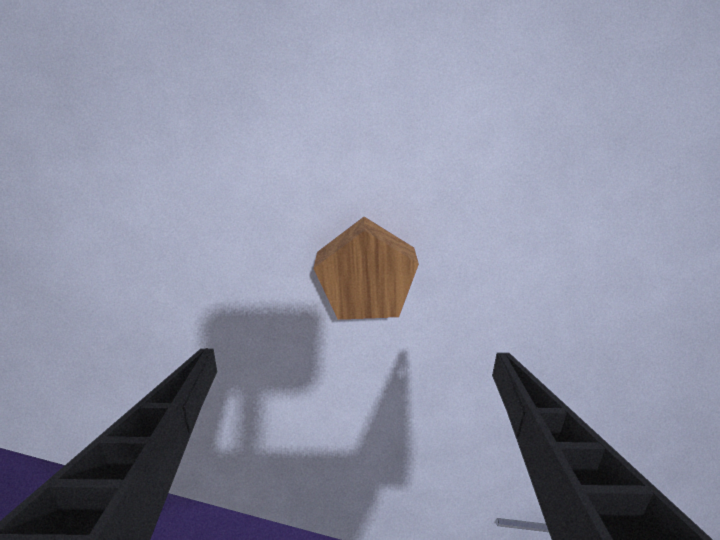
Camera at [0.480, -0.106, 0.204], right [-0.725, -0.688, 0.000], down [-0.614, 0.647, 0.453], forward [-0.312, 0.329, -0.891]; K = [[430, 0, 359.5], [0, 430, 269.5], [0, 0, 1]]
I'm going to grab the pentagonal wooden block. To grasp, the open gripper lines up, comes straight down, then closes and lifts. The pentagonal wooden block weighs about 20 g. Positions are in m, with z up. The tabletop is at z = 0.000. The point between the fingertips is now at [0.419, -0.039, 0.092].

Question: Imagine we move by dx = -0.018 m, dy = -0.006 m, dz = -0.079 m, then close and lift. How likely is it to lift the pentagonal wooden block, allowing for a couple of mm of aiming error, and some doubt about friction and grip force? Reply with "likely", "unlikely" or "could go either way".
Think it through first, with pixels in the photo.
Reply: Open fingertips: [299, 271] and [481, 273]
Their height above the table: 0.014 m
Way in: clear.
The fingers overlap it by 0.006 m from their tips.
Width at the pads: 0.049 m
Once gripped, the pads press on it about 10° from head-on.
Weight: about 20 g
Center of mass: [366, 272], 0.002 m horizontally from the middle of where it's gripped
The pads can hold that.
Answer: likely
